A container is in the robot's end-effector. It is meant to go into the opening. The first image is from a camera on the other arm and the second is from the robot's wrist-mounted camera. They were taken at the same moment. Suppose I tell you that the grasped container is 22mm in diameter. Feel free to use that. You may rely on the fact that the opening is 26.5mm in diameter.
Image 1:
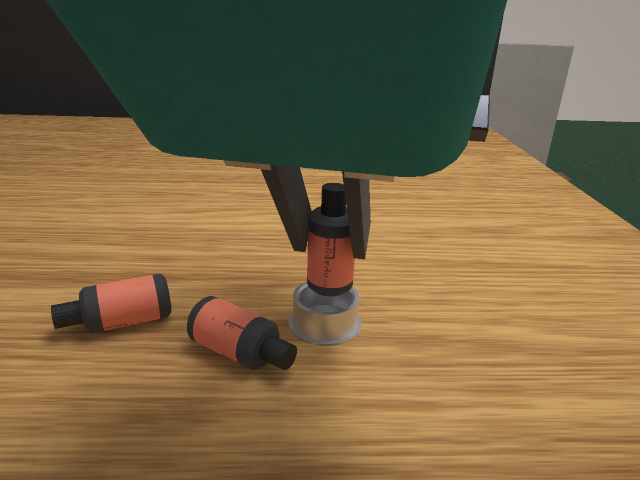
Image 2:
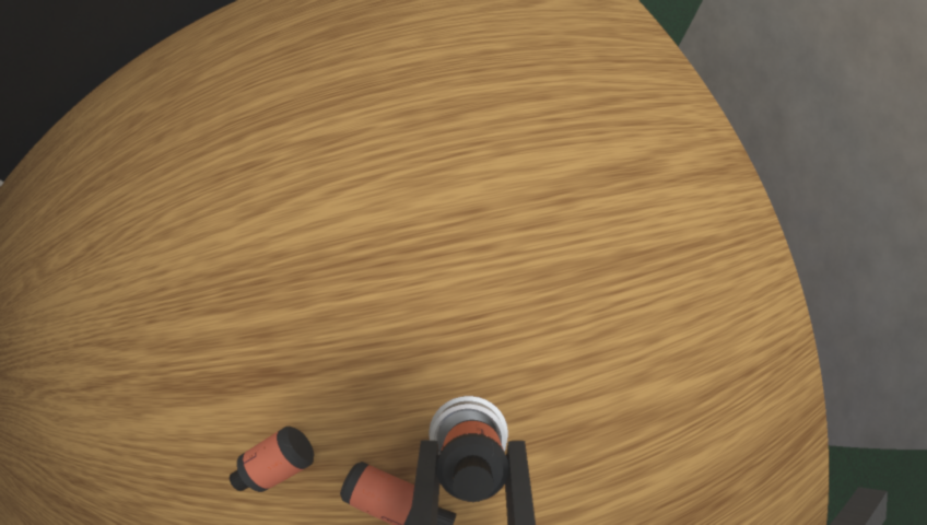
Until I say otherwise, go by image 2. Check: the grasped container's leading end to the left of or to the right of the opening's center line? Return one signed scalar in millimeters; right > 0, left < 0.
2
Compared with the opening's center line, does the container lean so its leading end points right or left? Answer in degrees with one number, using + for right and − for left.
0
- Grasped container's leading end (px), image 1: (329, 286)
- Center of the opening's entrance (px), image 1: (325, 295)
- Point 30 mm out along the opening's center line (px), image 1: (328, 240)
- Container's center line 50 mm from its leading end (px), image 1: (334, 187)
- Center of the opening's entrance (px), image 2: (467, 440)
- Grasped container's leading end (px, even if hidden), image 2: (472, 444)
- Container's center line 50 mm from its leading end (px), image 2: (473, 484)
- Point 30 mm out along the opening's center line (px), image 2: (466, 459)
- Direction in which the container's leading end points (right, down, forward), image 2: [0.00, 0.31, 0.95]
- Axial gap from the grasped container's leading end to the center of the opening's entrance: 6 mm
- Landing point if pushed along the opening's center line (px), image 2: (472, 441)
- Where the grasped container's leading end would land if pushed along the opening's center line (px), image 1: (329, 296)
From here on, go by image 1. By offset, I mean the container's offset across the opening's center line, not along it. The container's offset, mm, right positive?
2 mm
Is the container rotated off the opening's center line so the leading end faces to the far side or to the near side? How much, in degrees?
0°
